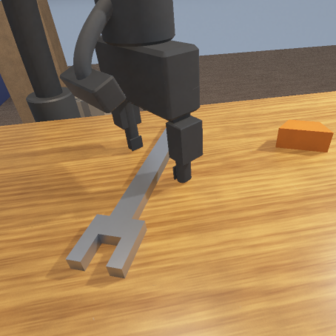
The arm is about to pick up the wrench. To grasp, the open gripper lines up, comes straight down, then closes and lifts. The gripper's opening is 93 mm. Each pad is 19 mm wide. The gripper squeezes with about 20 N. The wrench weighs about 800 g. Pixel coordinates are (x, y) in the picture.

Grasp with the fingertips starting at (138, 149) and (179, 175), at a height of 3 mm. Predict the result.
It swings in the fingers, since they grip too far from its center of mass.
